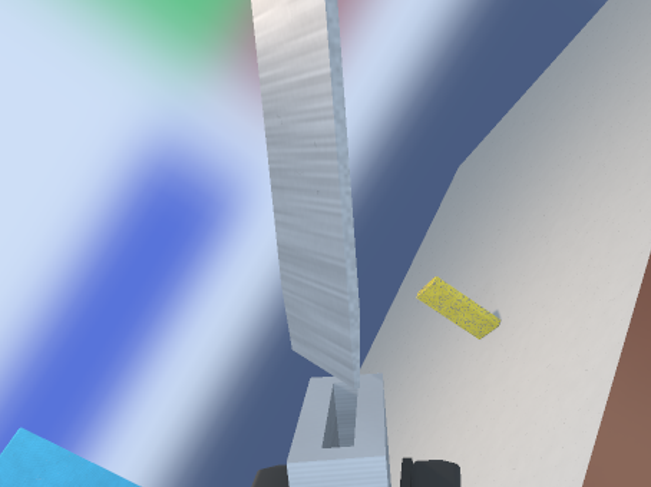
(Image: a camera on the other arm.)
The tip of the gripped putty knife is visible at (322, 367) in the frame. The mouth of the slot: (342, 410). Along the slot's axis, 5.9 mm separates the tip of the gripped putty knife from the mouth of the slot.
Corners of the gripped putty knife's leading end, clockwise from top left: (292, 350), (297, 349), (358, 387), (353, 388)
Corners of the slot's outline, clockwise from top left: (333, 383), (358, 381), (353, 446), (321, 448)
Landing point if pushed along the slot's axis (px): (327, 415)
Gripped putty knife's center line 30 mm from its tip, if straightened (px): (292, 80)
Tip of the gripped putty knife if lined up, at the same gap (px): (337, 363)

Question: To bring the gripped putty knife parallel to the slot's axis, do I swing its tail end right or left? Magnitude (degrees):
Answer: Left, 1°

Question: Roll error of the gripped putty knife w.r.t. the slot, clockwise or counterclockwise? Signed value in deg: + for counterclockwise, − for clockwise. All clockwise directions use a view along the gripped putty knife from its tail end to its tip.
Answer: +24

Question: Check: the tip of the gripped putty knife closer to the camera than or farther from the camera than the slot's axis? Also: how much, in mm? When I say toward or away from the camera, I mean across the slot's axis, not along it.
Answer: Closer, 1.2 mm
